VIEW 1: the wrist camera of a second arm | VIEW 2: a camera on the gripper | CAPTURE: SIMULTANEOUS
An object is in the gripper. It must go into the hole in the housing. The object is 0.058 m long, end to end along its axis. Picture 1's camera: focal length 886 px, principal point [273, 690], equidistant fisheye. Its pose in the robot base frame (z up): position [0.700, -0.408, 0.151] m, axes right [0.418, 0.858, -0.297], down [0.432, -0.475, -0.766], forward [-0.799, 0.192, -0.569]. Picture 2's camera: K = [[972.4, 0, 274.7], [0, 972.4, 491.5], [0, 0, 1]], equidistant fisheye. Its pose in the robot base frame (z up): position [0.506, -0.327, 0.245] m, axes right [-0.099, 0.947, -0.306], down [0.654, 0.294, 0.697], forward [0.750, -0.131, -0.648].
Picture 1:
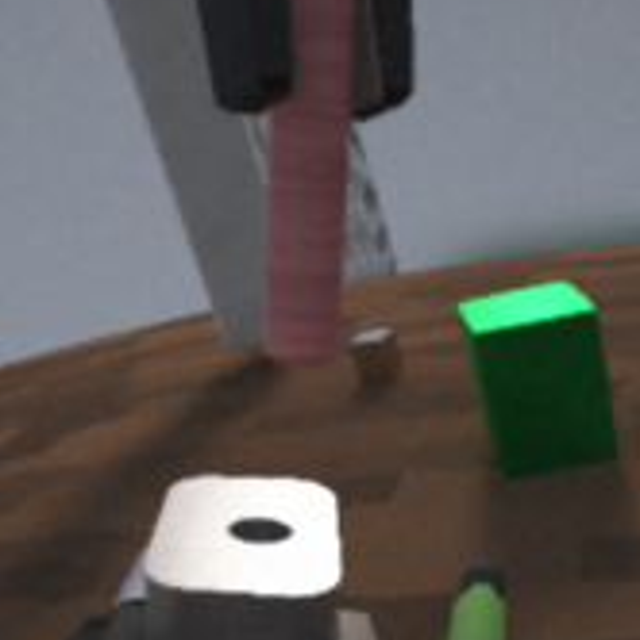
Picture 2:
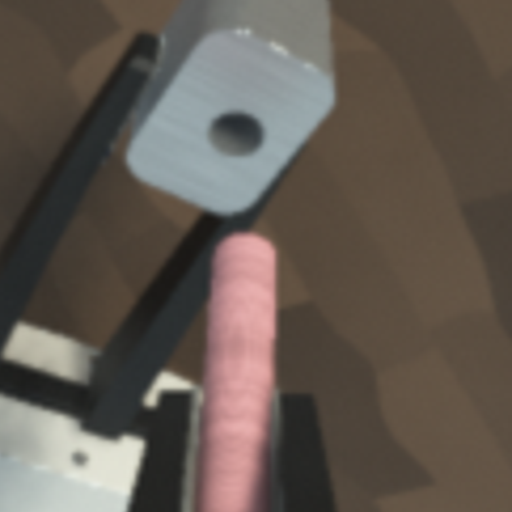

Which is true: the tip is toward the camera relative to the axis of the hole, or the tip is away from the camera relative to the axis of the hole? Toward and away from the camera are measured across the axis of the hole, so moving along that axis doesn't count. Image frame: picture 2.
away

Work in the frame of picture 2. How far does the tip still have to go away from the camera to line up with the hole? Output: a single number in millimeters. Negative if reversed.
-4.2

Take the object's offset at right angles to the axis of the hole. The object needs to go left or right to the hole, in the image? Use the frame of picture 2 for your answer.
Left

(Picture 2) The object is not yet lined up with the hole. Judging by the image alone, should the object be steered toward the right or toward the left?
Toward the left

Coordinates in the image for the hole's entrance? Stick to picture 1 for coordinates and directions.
[261, 530]

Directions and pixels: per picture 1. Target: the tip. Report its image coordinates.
[301, 363]

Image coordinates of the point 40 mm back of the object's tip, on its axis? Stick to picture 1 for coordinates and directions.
[310, 59]

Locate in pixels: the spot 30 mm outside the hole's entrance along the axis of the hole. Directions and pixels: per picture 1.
[270, 328]

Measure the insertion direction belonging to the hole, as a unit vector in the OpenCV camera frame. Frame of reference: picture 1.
[-0.05, 0.81, 0.59]

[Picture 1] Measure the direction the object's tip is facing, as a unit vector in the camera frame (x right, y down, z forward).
[-0.02, 0.82, 0.57]

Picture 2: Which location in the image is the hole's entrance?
[236, 135]

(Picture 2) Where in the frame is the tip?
[245, 250]

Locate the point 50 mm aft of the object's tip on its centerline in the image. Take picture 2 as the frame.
[231, 507]

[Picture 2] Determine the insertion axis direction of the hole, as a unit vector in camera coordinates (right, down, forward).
[0.01, -0.84, 0.54]

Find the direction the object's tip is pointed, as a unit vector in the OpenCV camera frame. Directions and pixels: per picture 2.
[0.02, -0.82, 0.57]

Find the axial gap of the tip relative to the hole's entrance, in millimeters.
26.0 mm

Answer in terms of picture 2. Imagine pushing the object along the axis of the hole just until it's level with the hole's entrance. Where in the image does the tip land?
[249, 154]

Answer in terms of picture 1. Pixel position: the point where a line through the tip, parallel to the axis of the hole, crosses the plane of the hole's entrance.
[290, 539]
